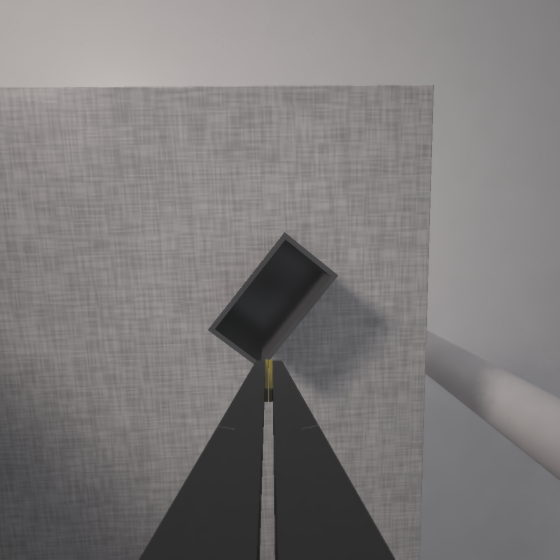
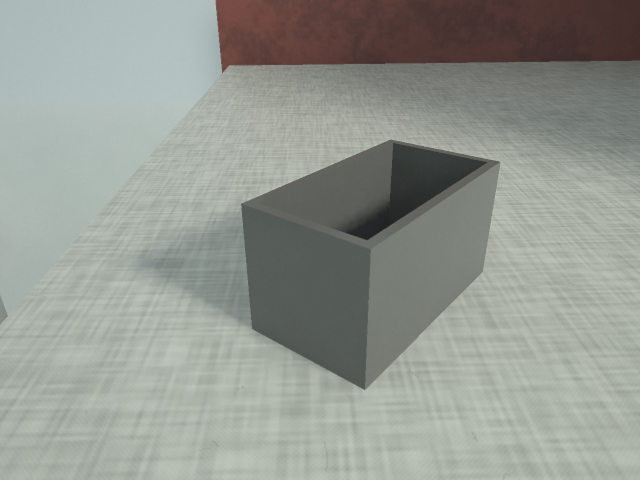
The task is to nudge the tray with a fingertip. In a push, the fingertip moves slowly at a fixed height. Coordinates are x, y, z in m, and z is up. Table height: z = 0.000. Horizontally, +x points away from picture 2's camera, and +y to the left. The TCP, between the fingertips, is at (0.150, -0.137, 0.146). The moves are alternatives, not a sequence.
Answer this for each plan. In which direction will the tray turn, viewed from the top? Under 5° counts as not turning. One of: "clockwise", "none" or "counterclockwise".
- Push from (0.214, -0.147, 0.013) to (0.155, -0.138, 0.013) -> none
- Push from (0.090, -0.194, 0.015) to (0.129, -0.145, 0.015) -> none
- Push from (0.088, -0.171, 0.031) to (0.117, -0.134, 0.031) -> clockwise
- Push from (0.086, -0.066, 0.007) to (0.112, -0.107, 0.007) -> none
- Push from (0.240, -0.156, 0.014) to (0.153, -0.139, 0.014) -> none
